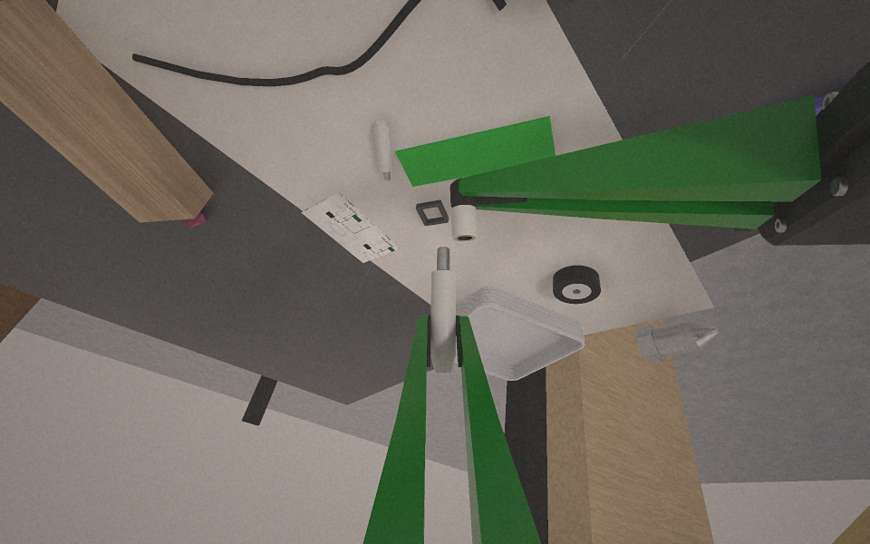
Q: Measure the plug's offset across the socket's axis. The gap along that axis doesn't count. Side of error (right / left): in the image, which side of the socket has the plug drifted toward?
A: Left
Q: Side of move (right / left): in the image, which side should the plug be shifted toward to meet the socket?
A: Right
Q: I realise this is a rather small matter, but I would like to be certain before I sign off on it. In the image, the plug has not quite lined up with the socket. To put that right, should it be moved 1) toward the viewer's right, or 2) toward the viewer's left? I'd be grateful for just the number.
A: 1
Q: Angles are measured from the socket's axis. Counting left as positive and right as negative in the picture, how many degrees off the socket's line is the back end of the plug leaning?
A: 2°
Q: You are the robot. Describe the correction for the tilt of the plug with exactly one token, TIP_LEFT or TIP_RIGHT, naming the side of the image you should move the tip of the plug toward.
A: TIP_LEFT
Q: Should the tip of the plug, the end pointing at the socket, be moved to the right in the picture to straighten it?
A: No
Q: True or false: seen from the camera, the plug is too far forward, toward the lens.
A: False
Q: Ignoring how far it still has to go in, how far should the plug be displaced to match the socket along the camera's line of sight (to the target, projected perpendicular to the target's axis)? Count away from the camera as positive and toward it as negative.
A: -11.8 mm
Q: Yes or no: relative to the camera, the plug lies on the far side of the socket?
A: Yes
